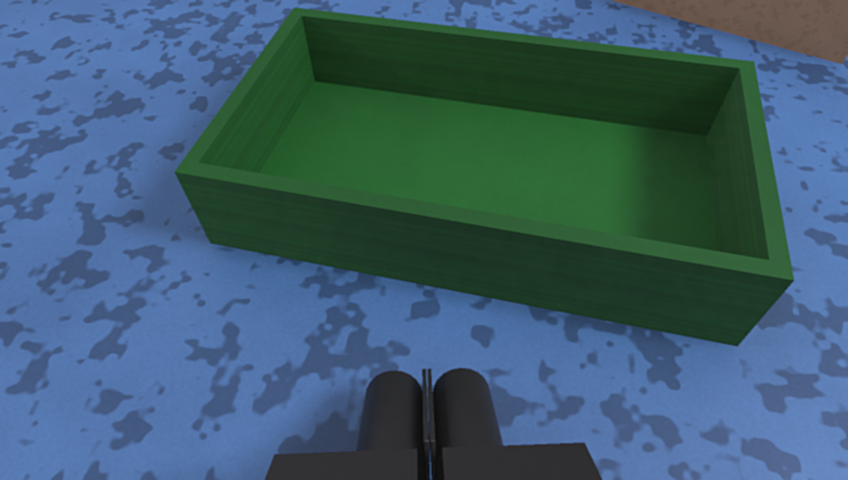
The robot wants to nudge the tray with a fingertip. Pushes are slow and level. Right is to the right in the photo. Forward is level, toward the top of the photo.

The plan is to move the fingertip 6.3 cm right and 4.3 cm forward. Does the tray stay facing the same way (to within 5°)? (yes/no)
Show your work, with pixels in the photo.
The push goes from (427, 397) to (682, 230).
In the photo, it goes mostly right.
The center of mass is at (482, 163).
The push's line passes below the center of mass.
Pushing right, below the center of mass, turns it counterclockwise.
Answer: no

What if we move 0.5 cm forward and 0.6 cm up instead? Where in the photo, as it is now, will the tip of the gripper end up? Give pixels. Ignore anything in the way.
(427, 363)
